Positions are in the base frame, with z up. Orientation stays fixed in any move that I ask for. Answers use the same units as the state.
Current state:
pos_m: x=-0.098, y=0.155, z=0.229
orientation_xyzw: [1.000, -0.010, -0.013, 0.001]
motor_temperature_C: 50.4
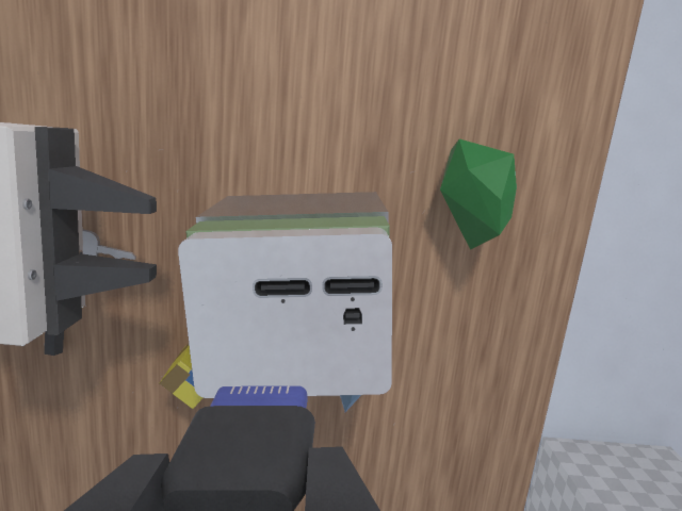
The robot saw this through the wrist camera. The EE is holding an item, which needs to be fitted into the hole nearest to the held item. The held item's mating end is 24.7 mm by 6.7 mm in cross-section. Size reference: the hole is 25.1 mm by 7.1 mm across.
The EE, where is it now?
x=-0.098, y=0.155, z=0.229
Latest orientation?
[1.000, -0.010, -0.013, 0.001]
